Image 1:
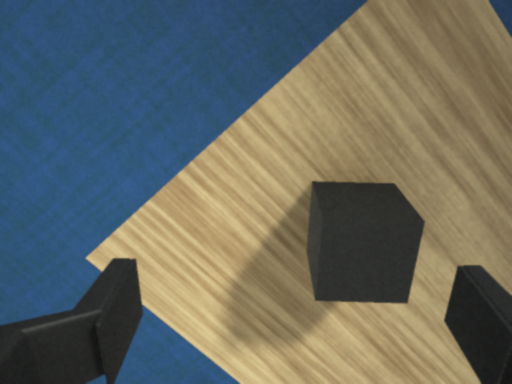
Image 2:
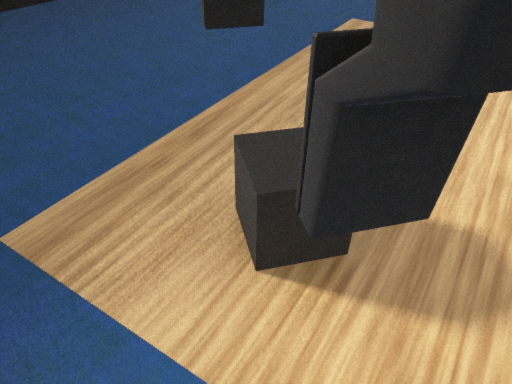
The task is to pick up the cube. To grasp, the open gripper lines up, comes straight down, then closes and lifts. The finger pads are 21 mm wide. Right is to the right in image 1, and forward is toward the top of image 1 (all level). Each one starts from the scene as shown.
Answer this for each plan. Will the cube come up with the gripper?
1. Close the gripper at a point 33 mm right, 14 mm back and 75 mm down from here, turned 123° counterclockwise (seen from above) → Yes
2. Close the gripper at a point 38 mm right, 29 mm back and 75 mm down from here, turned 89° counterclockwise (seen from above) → Yes
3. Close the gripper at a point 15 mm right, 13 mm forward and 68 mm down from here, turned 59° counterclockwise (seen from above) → No
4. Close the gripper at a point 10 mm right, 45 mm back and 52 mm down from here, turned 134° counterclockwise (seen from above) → No
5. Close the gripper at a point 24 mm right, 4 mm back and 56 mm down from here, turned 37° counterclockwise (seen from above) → No
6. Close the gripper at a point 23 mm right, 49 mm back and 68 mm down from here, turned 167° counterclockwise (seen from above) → No
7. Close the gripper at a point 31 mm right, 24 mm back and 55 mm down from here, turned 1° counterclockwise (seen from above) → Yes
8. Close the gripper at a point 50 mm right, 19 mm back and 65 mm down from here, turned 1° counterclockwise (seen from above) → Yes
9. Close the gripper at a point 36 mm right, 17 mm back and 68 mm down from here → Yes
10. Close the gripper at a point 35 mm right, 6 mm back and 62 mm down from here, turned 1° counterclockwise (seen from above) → Yes
